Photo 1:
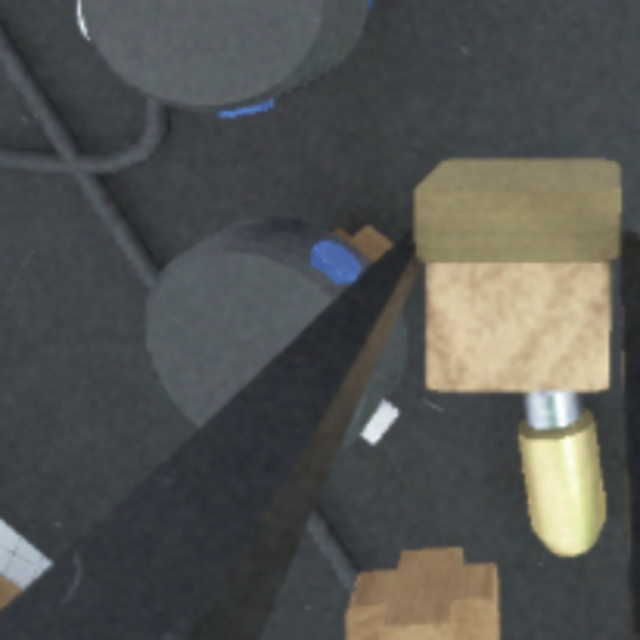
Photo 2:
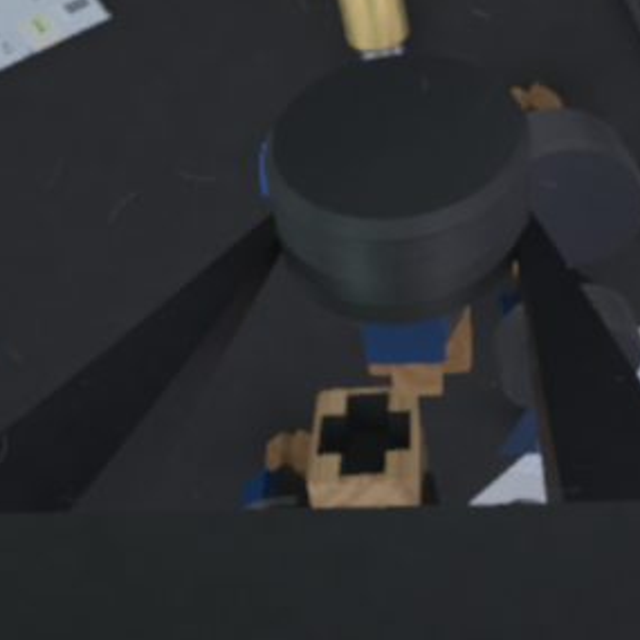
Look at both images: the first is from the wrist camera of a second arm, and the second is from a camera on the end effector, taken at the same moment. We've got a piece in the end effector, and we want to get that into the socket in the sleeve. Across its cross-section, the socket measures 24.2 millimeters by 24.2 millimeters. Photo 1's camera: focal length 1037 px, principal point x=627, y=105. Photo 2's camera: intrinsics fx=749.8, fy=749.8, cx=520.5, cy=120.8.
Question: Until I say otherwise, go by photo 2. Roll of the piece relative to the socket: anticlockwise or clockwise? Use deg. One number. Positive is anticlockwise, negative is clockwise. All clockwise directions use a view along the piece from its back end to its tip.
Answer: -3.0
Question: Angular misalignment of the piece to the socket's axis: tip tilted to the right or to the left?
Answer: right
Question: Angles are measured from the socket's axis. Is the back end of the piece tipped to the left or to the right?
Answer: left
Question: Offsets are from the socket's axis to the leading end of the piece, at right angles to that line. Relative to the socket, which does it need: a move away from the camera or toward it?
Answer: away
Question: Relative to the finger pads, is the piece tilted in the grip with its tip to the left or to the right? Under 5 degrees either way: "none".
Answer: none
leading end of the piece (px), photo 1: x=423, y=584
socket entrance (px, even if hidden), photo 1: x=524, y=358
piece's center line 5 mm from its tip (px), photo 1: x=425, y=613
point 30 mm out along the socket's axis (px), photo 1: x=525, y=534
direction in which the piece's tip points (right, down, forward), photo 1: [-0.03, -0.99, -0.10]
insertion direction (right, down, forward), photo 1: [0.01, -0.99, -0.10]
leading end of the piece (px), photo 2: x=421, y=355
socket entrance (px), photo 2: x=365, y=432
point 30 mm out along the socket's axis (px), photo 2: x=356, y=360
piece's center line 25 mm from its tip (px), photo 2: x=414, y=281
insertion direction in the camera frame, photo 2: [-0.05, 0.82, 0.57]
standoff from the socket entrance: 36 mm
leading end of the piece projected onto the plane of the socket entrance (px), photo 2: x=425, y=443
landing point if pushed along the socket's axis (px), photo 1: x=421, y=368
